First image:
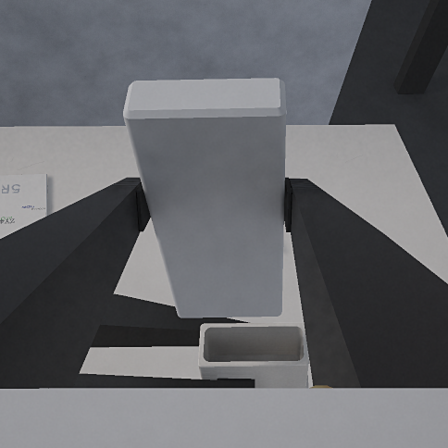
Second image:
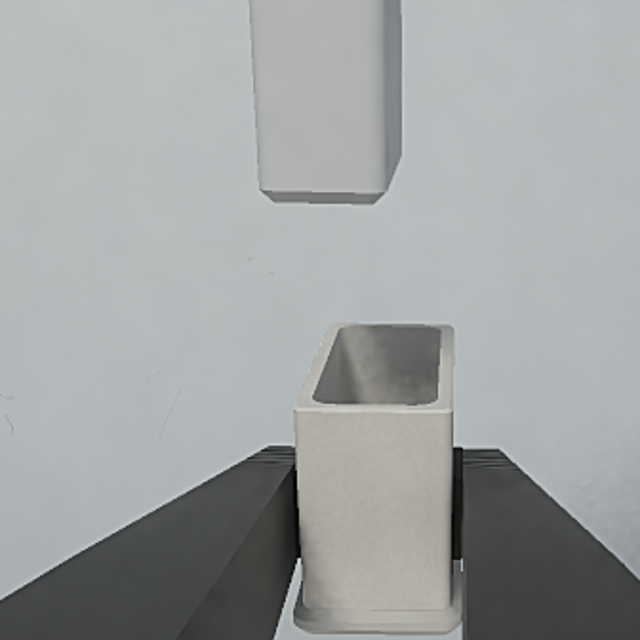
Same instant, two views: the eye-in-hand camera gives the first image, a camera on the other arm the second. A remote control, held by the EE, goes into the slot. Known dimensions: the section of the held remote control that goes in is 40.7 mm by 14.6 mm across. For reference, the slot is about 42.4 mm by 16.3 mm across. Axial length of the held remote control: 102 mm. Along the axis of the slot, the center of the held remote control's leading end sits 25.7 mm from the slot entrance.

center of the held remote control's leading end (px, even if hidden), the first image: x=230, y=302
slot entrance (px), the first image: x=253, y=343
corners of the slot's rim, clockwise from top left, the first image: x=204, y=327, x=302, y=326, x=304, y=360, x=202, y=362
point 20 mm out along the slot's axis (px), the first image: x=252, y=320
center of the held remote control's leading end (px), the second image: x=338, y=181
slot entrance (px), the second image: x=383, y=361
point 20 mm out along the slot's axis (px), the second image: x=380, y=218
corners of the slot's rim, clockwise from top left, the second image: x=340, y=325, x=441, y=326, x=437, y=405, x=309, y=403
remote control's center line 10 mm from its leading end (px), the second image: x=336, y=97
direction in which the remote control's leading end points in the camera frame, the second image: [-0.02, 0.90, 0.43]
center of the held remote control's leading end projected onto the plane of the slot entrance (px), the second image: x=344, y=377
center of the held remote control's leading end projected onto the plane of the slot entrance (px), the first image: x=233, y=333
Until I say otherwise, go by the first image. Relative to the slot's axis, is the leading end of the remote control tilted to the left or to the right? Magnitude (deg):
right, 0.4 degrees
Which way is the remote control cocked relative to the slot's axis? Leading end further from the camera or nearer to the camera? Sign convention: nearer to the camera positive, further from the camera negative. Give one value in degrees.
-0.3
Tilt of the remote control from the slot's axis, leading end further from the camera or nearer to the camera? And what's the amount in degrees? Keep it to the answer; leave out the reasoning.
further, 0.3 degrees
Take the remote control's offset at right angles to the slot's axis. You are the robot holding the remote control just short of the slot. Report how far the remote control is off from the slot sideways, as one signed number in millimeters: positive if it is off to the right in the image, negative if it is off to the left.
-8 mm
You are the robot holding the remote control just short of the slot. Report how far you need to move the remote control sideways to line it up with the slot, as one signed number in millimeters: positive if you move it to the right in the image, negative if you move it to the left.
+8 mm
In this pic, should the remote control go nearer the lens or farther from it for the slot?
Nearer
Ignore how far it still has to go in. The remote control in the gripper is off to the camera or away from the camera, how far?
Away from the camera, 6 mm.
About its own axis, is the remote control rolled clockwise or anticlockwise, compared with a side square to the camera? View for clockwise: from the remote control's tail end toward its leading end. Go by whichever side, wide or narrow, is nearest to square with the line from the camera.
clockwise
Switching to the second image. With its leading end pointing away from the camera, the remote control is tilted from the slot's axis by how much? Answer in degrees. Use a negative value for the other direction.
0.4
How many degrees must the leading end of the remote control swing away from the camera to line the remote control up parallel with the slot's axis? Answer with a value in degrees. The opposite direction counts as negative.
-0.4
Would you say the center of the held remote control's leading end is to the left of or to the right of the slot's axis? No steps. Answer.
left
